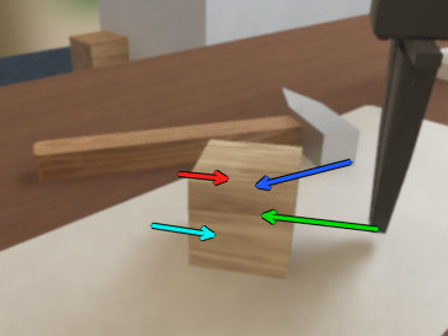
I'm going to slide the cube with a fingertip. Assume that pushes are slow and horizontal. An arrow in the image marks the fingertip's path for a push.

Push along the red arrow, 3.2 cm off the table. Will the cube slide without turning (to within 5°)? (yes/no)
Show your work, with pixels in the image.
The push goes from [179, 174] to [225, 178].
In the image, it goes mostly right.
The center of mass is at [246, 205]. Projected to the push's height, it's at [246, 198].
The push's line passes above the center of mass.
Pushing right, above the center of mass, turns it clockwise.
Answer: no
